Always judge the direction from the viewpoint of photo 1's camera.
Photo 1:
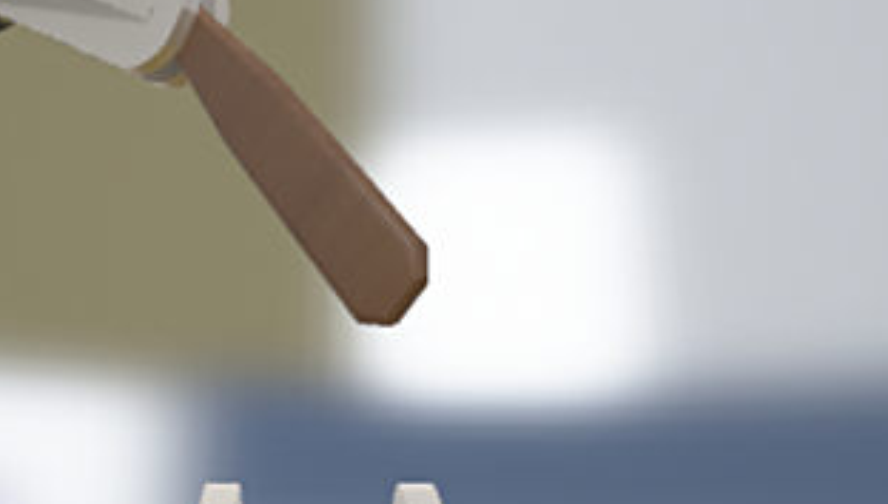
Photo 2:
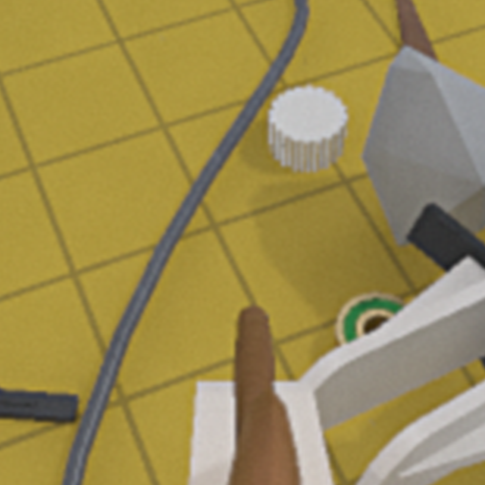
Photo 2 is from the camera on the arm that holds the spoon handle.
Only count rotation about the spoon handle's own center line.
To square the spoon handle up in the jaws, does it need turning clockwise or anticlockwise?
clockwise

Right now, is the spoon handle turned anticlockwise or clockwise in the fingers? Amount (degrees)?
anticlockwise, 4.5°
